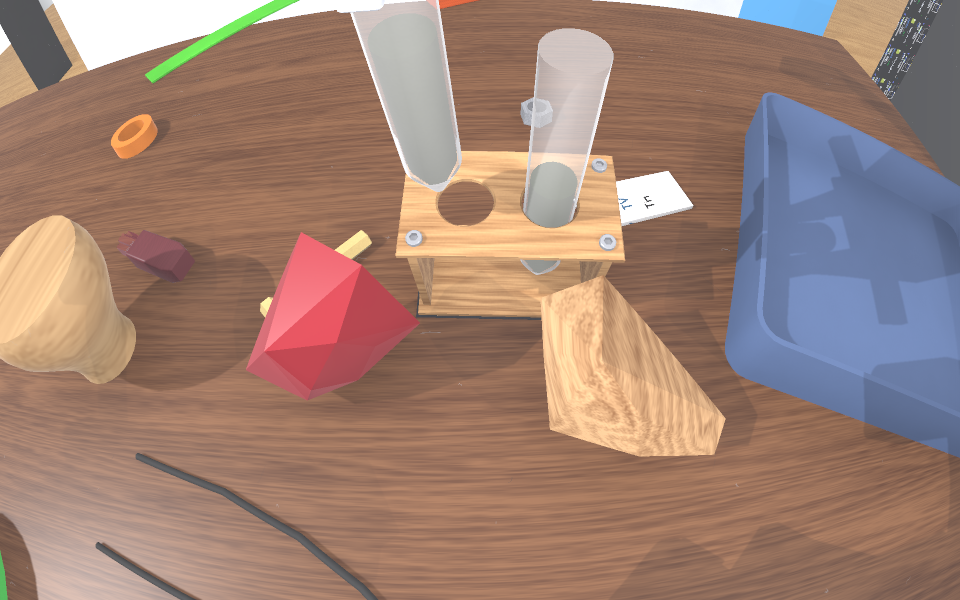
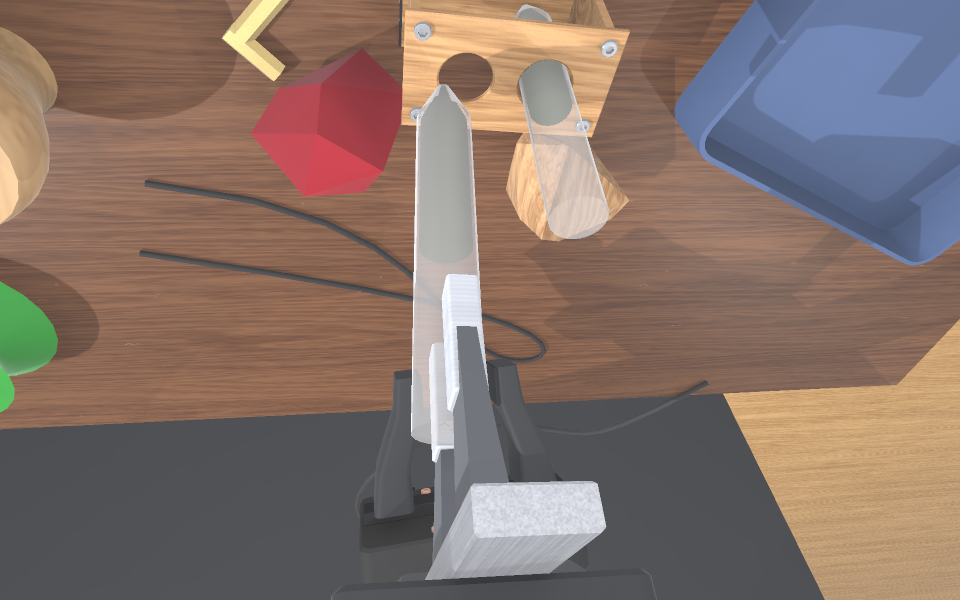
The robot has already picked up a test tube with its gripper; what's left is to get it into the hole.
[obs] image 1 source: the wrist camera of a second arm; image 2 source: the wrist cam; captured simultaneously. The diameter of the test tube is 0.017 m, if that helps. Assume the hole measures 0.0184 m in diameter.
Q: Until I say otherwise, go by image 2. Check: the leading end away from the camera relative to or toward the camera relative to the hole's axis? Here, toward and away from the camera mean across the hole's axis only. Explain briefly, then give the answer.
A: Image 2: leading end at (443, 89), hole at (466, 79)
Image 1: leading end at (438, 186), hole at (465, 200)
Let g be the gap along the axis, d the offset away from image 2's camera, and s the offset to the right in image 2
s ≈ -7.8 mm
In image 2 it looks 2.2 mm out along the axis: 0.54 g + 0.84 d + 0.03 s = 2.2
In image 1 it looks 5.3 mm out along the axis: 0.55 g - 0.83 d + 0.06 s = 5.3
Solving: g = 7.5 mm, d = -2.0 mm
Final answer: toward
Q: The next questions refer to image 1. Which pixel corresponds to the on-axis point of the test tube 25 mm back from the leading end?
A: (427, 140)
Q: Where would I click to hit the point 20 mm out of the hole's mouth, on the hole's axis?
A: (462, 162)
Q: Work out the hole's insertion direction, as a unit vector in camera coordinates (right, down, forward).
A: [0.02, 0.37, 0.93]
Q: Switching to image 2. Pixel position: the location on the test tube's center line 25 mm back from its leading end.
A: (444, 144)
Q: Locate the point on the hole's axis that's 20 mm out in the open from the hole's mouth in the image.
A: (470, 116)
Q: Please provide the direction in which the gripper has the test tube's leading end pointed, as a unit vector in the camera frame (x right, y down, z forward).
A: [-0.05, -0.86, 0.52]
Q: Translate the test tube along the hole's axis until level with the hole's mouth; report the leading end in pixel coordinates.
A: (442, 76)
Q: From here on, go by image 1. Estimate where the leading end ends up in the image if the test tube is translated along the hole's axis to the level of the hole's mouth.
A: (441, 199)
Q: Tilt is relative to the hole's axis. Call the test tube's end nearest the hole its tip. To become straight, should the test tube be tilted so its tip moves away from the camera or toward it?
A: It should be tilted so its tip moves toward the camera.
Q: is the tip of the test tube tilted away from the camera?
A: yes
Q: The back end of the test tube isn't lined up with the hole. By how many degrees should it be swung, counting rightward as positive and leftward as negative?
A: +2°
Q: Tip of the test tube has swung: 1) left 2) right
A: 2
